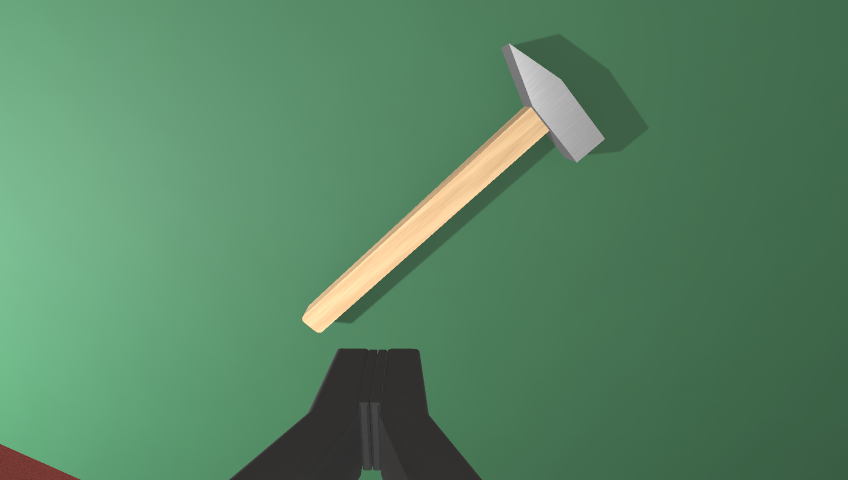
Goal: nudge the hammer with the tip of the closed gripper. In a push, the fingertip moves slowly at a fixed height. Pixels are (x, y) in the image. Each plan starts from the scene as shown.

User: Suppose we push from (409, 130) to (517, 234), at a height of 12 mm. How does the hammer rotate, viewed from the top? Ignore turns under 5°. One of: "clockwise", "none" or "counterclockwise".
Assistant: counterclockwise

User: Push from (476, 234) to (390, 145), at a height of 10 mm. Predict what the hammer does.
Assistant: It slides, and turns clockwise by about 40° (seen from above).

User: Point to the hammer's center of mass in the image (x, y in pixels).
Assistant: (530, 129)

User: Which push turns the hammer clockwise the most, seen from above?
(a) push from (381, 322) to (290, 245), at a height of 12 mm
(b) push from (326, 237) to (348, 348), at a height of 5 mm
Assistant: (a)

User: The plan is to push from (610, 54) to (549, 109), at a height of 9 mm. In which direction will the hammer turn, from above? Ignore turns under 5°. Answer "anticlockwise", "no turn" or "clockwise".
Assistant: no turn

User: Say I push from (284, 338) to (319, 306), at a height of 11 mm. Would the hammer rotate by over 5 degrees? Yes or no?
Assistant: No

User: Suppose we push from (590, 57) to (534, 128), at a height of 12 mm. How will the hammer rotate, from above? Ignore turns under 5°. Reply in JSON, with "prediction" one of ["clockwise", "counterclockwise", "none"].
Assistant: {"prediction": "none"}
